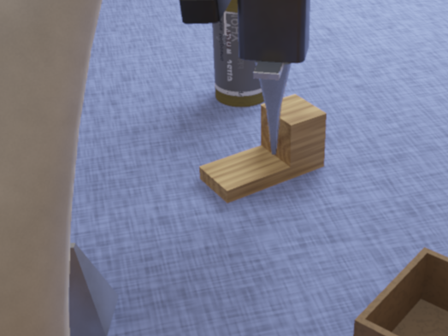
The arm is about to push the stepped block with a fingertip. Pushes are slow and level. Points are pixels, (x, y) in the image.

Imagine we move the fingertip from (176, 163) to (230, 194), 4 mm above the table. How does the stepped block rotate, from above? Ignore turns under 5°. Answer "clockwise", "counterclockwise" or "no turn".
counterclockwise

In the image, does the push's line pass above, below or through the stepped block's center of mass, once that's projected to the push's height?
Below it

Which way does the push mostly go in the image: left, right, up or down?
right
